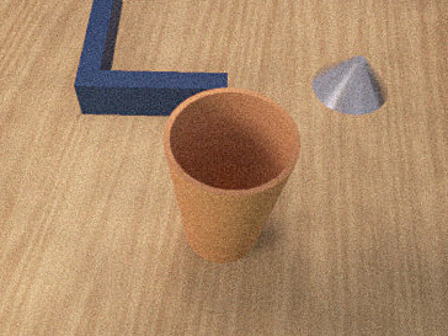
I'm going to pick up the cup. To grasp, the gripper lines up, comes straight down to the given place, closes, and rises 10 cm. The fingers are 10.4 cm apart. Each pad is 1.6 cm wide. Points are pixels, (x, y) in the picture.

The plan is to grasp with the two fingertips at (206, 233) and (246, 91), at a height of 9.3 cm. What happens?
It's held firmly, and lifts cleanly.
